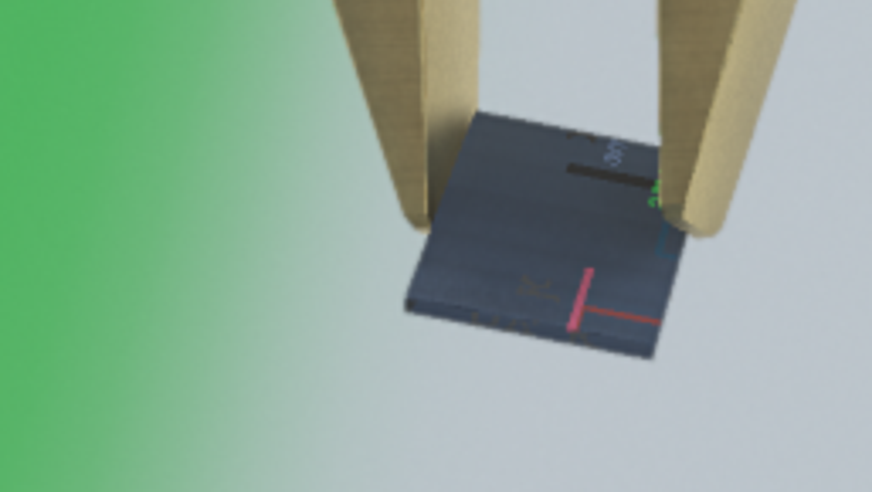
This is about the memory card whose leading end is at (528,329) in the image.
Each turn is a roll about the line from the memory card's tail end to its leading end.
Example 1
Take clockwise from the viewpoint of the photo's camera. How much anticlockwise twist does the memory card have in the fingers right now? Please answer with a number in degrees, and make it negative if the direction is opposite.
-17
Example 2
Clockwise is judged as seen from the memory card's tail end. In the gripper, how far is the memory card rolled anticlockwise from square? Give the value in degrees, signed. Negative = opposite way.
17
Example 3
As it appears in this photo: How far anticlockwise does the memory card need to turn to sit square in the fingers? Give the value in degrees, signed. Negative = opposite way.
17
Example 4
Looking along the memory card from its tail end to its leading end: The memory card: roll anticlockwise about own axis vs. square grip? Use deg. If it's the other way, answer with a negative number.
17
